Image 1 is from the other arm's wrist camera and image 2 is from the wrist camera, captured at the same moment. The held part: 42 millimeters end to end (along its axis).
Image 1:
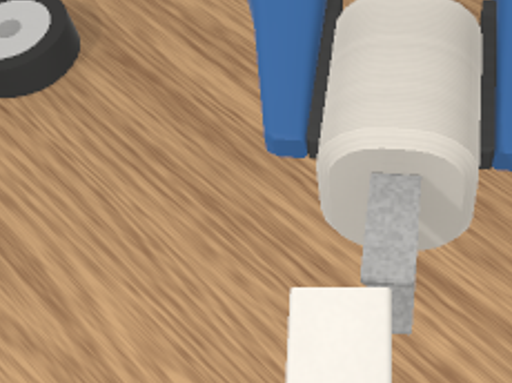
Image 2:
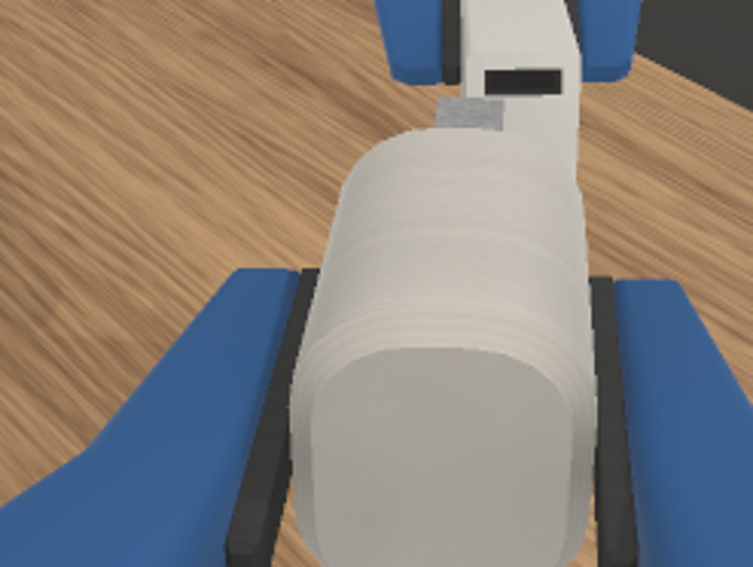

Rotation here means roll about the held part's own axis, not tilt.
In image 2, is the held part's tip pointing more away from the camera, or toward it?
away
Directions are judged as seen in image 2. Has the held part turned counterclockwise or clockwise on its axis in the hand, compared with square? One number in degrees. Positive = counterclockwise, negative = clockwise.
0
